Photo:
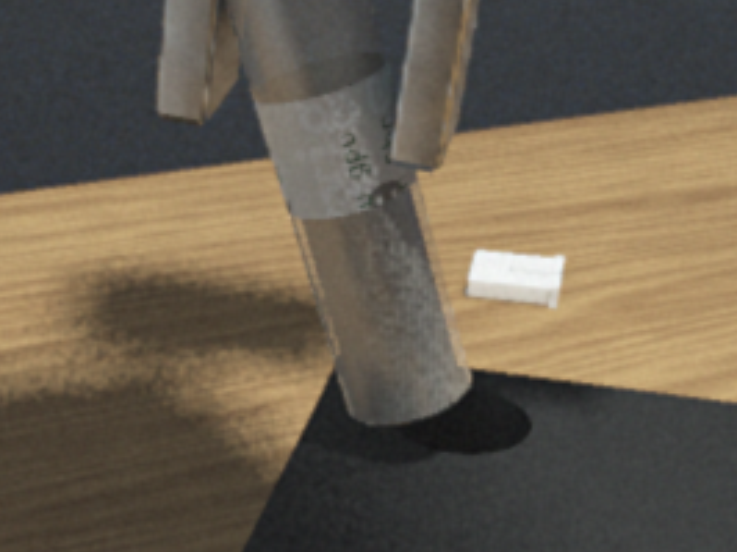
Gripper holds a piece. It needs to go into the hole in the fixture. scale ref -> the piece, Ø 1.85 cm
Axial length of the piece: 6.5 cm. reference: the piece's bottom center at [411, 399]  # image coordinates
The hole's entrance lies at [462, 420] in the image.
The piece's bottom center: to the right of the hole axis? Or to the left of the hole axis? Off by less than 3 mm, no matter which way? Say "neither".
Left
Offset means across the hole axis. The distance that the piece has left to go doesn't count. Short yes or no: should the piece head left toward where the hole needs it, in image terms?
No
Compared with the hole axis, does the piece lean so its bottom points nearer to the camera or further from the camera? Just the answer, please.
Nearer
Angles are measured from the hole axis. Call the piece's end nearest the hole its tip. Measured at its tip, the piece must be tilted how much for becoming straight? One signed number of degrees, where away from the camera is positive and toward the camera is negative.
+2°
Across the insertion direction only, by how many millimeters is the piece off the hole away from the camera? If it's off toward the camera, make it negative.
-7.8 mm
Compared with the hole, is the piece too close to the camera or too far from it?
Too close
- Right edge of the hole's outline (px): [531, 425]
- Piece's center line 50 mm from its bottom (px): [316, 67]
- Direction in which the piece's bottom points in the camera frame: [0.26, 0.83, 0.49]
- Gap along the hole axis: 7.1 mm
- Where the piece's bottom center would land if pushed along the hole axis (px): [408, 441]
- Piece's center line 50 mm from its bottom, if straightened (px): [432, 60]
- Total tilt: 18 deg
